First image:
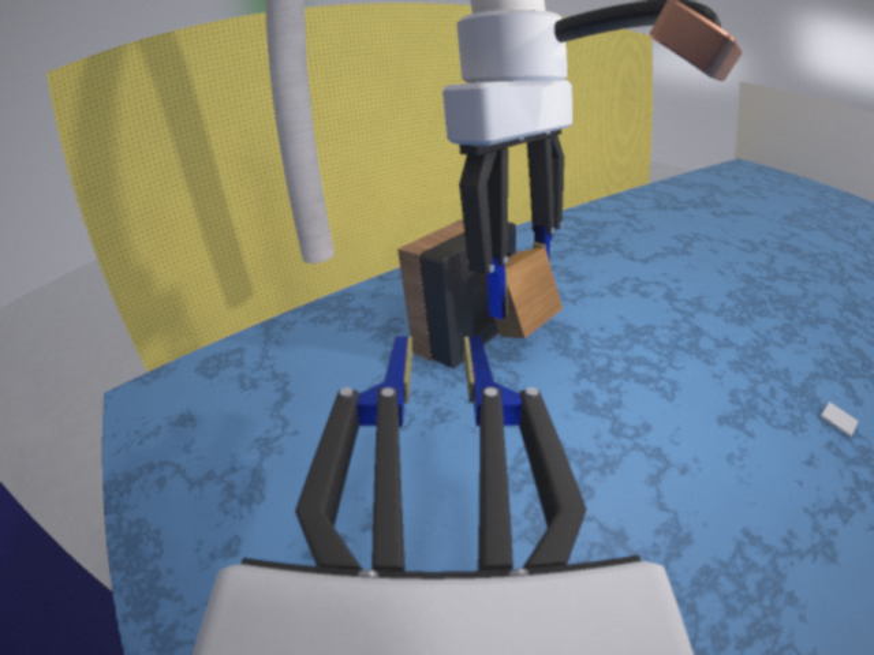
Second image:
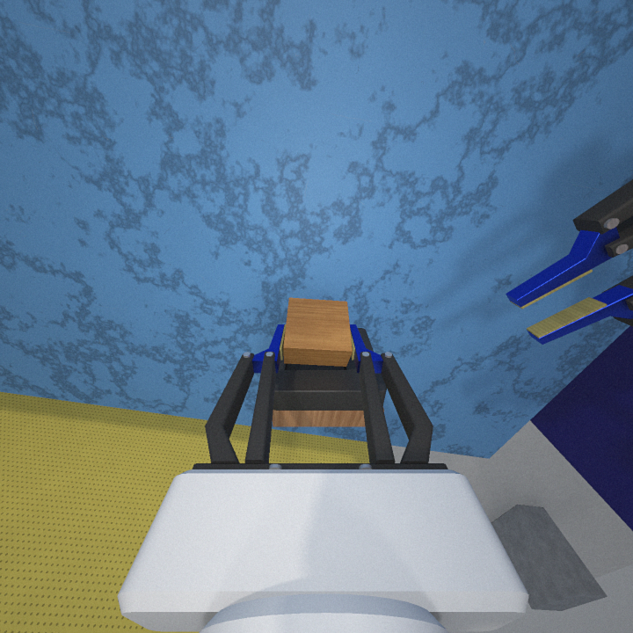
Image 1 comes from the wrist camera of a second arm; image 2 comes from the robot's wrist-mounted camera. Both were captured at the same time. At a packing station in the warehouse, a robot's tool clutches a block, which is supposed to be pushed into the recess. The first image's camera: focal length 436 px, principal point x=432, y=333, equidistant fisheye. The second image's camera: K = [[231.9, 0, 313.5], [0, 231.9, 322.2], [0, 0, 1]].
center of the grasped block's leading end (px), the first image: x=511, y=292
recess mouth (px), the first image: x=492, y=293
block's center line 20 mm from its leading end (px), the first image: x=531, y=291
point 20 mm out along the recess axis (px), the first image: x=514, y=300
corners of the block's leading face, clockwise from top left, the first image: x=478, y=273, x=520, y=250, x=539, y=309, x=500, y=337
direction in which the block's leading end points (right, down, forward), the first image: [-0.60, -0.02, 0.80]
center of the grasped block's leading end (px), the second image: x=315, y=339
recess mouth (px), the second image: x=315, y=351
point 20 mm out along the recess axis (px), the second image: x=315, y=332
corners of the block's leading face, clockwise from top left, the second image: x=289, y=315, x=342, y=318, x=346, y=366, x=284, y=363
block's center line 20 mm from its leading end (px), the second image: x=317, y=324
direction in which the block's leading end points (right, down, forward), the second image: [-0.08, 0.62, 0.78]
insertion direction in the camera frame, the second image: [0.00, 0.86, 0.50]
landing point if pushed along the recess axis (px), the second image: x=315, y=355
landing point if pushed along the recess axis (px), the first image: x=492, y=287
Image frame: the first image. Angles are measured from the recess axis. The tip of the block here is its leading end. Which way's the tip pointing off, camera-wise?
Away from the camera.
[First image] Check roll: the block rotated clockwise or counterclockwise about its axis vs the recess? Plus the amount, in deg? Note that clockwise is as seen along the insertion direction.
0°
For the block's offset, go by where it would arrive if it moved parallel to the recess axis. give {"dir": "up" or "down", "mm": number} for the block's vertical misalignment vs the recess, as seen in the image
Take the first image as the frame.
{"dir": "up", "mm": 4.8}
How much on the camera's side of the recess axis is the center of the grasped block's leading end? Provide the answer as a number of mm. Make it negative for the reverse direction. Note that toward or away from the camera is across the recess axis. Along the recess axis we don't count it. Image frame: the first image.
3.2
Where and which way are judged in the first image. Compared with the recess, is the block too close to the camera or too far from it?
Too close
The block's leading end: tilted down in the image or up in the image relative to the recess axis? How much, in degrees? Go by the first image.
down, 15°
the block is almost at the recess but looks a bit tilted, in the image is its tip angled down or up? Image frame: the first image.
its tip is angled down.
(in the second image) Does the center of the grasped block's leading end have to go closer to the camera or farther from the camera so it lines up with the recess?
farther
